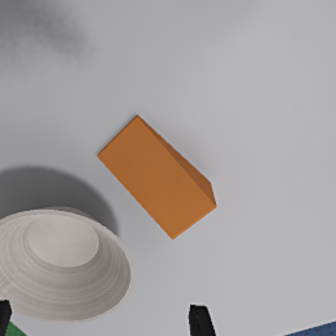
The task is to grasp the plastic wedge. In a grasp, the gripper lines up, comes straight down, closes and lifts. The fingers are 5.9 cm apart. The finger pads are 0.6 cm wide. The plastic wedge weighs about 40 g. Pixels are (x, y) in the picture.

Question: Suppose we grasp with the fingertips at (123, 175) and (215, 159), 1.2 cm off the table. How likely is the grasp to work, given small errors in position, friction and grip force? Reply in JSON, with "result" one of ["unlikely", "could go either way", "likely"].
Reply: {"result": "unlikely"}
